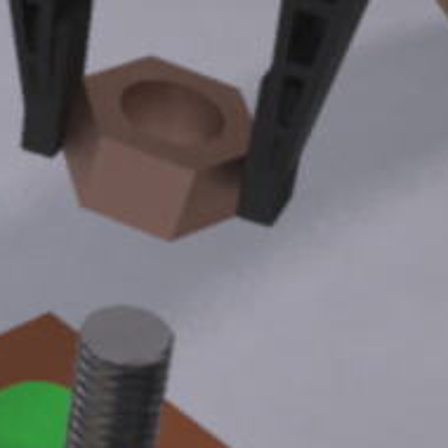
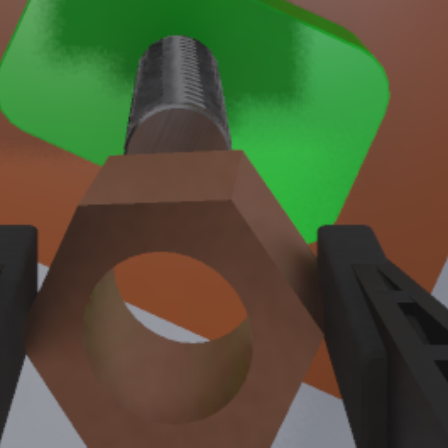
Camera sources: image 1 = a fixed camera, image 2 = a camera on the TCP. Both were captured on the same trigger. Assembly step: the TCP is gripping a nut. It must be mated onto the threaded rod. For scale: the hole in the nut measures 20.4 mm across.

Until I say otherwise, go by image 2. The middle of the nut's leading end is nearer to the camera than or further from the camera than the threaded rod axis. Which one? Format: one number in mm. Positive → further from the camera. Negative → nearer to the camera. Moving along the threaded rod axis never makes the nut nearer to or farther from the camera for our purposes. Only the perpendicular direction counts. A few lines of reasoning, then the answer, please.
Image 2: leading end at (186, 268), threaded rod at (177, 159)
Image 1: leading end at (148, 182), threaded rod at (127, 332)
Let g be the gap along the axis, d the offset away from image 2's camera, and s the offset to the right in image 2
s ≈ 1.2 mm
In image 2 it looks 14.1 mm out along the axis: 0.34 g + 0.94 d - 0.01 s = 14.1
In image 1 it looks 29.5 mm out along the axis: 0.8 g + 0.58 d + 0.17 s = 29.5
Solving: g = 34.9 mm, d = 2.4 mm
Final answer: 2.4
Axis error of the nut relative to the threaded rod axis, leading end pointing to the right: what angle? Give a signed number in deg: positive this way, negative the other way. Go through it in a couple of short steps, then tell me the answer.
Leading end at (186, 268)
10 mm back along its center line: (175, 306)
If it were straight, that would be at (187, 307)
The difference has a component of 11.8 px to the left
At about 7.95 px/mm, that's 11.8 / 7.95 = 1.5 mm
Its back end leans asin(1.5 / 10) = 9° that way, so its leading end points to the right
Final answer: 9
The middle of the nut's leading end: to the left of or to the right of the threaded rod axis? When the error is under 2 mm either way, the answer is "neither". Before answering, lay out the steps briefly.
Leading end at (186, 268), threaded rod at (177, 159)
Gap along the axis ≈ 35.2 mm
Pushed straight on, it lands at (184, 171)
Its miss has a component of 6.6 px to the right
Scale that way ≈ 5.68 px/mm
Offset = 6.6 / 5.68 = 1.2 mm
Final answer: neither
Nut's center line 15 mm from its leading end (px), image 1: (169, 120)
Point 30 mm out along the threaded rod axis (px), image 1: (146, 211)
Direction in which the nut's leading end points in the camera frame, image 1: [-0.17, 0.72, 0.68]
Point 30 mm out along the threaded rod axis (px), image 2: (177, 236)
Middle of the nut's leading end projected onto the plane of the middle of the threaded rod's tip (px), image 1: (126, 324)
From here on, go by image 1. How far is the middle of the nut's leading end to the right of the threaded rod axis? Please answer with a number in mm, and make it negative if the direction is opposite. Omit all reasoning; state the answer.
-0.5
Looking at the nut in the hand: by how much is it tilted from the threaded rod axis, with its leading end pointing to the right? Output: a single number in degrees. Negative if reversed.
-8
